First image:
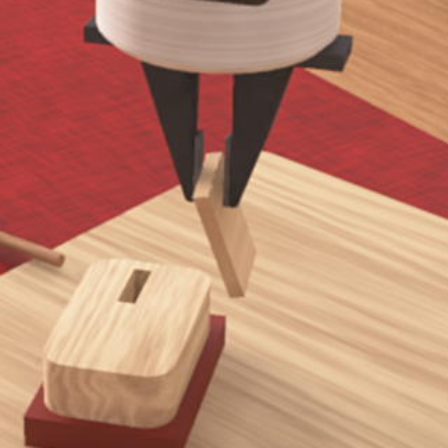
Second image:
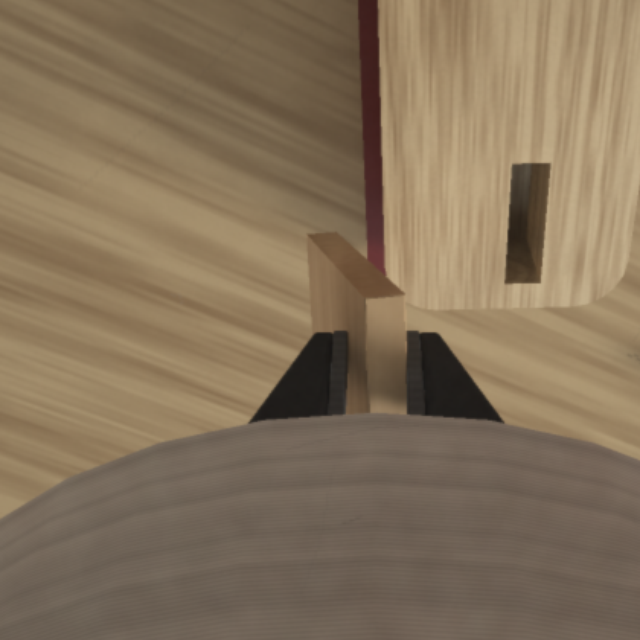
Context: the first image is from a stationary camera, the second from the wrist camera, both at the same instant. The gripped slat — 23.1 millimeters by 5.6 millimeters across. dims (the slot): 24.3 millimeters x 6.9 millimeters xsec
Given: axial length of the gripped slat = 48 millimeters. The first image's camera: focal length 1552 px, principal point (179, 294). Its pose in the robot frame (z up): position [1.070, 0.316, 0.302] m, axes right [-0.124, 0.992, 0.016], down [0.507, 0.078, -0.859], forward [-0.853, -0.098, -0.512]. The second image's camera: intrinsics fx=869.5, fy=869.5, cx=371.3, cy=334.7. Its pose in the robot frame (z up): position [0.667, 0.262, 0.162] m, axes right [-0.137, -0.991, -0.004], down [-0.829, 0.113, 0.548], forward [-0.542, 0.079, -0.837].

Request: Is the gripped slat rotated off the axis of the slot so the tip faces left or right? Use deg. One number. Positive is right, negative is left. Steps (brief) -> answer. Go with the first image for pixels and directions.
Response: Tip at (243, 275)
30 mm back along its center line: (221, 213)
If it were straight, that would be at (246, 200)
The difference has a component of 25.1 px left
At about 2.86 px/mm, that's 25.1 / 2.86 = 8.8 mm
Its back end leans asin(8.8 / 30) = 17° that way, so its tip points right
So: 17
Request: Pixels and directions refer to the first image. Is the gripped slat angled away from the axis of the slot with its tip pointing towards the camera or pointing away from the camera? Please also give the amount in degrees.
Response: 13 degrees away
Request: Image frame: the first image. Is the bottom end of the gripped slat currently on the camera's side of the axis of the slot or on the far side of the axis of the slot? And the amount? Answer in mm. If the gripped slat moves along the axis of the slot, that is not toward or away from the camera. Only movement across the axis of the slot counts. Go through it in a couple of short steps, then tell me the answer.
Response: The first image: tip at (243, 275), slot at (134, 285)
The second image: tip at (324, 293), slot at (526, 225)
Let g be the gap along the axis, d the offset away from the first image's camera, and s the offset to the right in the first image
s ≈ 39.1 mm
In the first image it looks 3.9 mm out along the axis: 0.86 g + 0.51 d - 0.02 s = 3.9
In the second image it looks -0.2 mm out along the axis: 0.46 g + 0.88 d - 0.11 s = -0.2
Solving: g = 3.9 mm, d = 2.6 mm
So: 2.6 mm to the far side
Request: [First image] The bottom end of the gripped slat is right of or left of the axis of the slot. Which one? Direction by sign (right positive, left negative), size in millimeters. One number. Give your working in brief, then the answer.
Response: Tip at (243, 275), slot at (134, 285)
Gap along the axis ≈ 3.8 mm
Pushed straight in, it lands at (242, 284)
Its miss has a component of 108.2 px right
Scale that way ≈ 2.77 px/mm
Offset = 108.2 / 2.77 = 39.1 mm
So: 39.1
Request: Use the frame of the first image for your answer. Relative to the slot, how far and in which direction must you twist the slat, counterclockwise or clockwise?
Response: Twist it 2° counterclockwise.
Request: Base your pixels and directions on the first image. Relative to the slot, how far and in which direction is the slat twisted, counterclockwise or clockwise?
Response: It's twisted 2° clockwise.
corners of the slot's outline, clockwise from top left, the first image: (134, 268), (152, 270), (135, 304), (116, 301)
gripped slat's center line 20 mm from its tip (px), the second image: (346, 322)
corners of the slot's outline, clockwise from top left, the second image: (511, 163), (551, 162), (540, 283), (504, 284)
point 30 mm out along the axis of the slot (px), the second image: (554, 311)
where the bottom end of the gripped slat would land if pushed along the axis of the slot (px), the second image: (325, 283)
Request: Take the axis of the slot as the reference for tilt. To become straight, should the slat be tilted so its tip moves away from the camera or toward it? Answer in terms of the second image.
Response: It should be tilted so its tip moves toward the camera.
